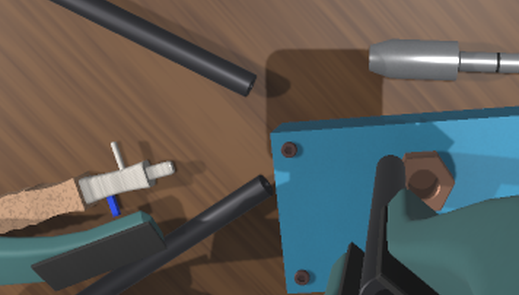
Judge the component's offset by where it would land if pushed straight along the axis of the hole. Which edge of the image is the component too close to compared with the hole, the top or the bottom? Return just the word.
top
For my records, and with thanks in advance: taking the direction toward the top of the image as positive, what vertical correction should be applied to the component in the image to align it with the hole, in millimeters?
-5 mm
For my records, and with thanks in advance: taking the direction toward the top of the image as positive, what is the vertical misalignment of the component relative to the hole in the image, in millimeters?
+5 mm
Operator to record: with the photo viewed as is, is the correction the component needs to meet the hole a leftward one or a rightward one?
Rightward
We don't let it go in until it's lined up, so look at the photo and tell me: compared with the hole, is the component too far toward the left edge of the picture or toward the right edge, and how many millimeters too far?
Toward the left edge, 10 mm
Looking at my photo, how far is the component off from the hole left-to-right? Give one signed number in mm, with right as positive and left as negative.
-10 mm
